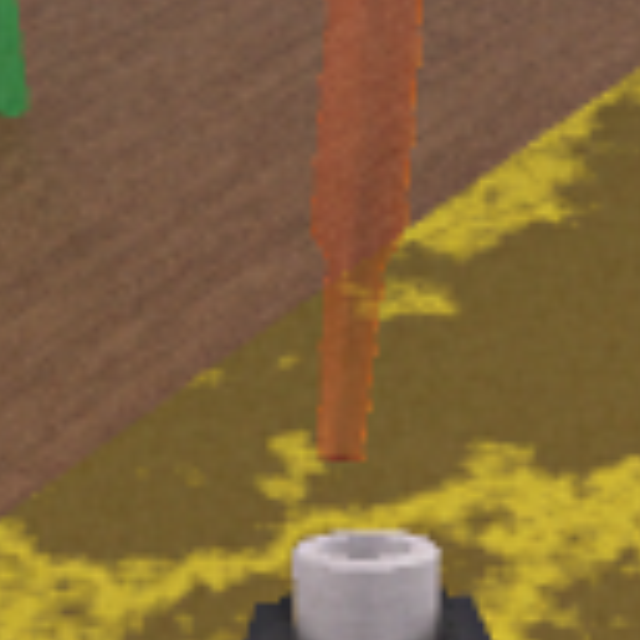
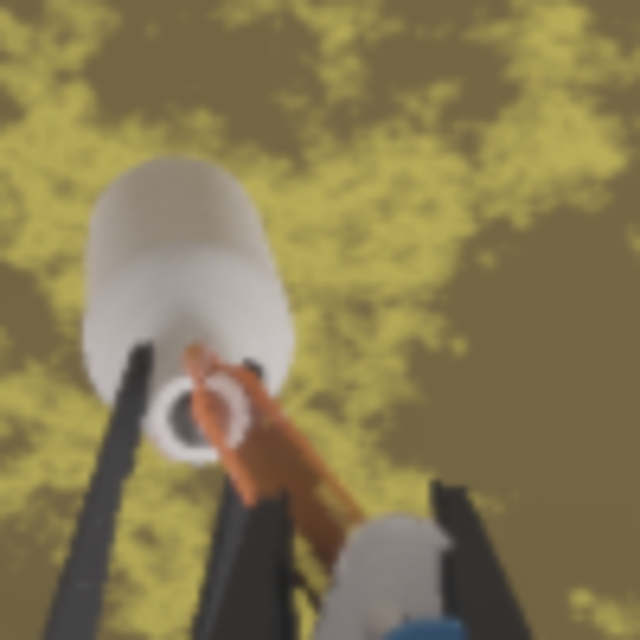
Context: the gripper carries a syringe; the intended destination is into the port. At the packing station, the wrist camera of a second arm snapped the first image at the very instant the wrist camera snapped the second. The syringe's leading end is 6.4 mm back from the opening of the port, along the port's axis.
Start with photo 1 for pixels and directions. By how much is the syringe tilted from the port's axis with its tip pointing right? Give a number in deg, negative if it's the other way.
-5.7
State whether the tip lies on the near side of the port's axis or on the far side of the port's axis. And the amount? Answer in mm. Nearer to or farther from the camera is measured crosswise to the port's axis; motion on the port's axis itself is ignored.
Far side, 10.4 mm
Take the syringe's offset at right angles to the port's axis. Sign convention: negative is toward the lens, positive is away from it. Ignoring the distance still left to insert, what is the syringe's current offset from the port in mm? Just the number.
10.4
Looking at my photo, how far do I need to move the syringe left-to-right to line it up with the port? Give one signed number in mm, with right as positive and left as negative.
+2.4 mm
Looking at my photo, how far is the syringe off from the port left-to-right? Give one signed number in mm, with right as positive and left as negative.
-2.4 mm
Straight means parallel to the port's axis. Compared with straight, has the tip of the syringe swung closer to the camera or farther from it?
closer
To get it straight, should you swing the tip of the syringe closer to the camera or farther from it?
farther
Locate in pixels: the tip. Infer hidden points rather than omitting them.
(339, 458)
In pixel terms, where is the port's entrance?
(365, 547)
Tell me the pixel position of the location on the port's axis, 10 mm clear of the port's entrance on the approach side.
(364, 441)
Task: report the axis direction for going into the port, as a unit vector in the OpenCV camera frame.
[0.03, 0.97, 0.24]
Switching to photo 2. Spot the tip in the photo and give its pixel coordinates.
(198, 358)
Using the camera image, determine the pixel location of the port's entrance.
(199, 418)
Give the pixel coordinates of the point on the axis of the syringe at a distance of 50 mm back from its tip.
(273, 465)
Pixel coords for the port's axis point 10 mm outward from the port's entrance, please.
(203, 443)
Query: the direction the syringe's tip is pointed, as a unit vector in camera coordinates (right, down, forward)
[-0.17, -0.31, 0.94]
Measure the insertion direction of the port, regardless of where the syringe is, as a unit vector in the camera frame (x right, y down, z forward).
[-0.06, -0.38, 0.92]
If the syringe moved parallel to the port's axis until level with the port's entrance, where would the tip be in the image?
(196, 344)
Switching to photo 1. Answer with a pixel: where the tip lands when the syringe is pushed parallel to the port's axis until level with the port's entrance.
(340, 522)
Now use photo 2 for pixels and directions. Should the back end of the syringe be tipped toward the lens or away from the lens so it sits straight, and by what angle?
Away from the lens, 3.2°
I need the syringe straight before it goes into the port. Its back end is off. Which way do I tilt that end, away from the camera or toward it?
Away from the camera.
